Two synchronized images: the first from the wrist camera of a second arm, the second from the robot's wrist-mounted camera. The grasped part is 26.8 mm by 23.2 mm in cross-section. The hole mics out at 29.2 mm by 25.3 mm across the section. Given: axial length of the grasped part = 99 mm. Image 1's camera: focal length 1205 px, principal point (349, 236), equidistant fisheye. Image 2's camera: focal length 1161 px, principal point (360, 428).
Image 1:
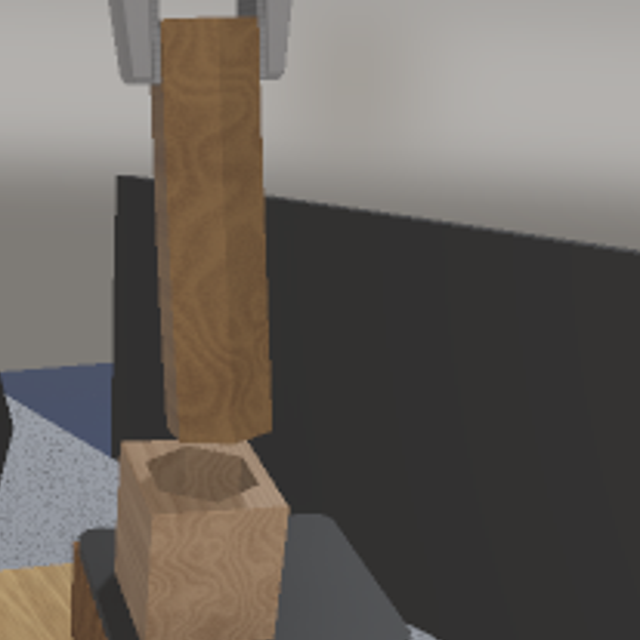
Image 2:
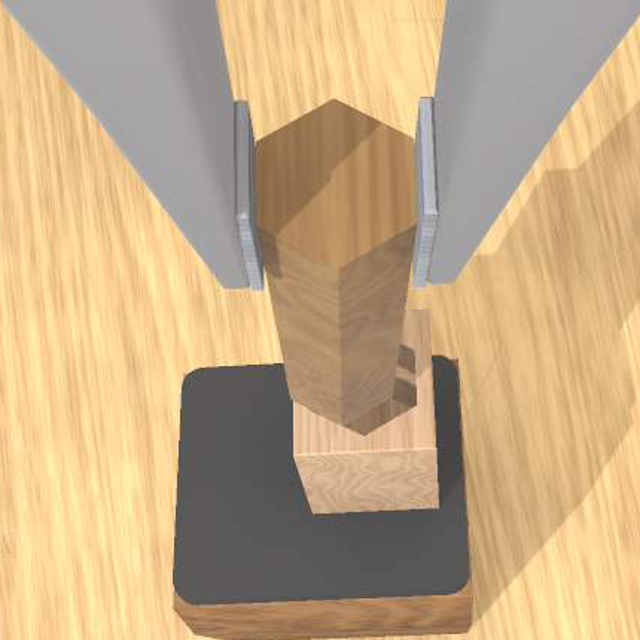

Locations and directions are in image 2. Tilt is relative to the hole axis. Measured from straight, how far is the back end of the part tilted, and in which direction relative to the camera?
12°, toward the camera
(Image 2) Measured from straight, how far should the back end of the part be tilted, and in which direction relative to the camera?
12°, away from the camera
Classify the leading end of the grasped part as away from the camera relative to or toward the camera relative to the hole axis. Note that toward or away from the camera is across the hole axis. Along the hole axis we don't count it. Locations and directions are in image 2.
toward
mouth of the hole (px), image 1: (201, 473)
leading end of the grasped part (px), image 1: (219, 428)
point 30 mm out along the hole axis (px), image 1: (211, 362)
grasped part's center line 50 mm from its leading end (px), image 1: (209, 227)
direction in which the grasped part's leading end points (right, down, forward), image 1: [0.02, 0.99, 0.14]
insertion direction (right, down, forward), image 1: [-0.12, 0.95, 0.29]
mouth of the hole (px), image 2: (362, 380)
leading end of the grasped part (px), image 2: (340, 369)
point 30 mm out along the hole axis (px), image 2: (352, 317)
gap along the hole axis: 10.9 mm
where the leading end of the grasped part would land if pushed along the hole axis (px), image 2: (344, 390)
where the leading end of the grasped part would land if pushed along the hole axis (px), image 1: (215, 467)
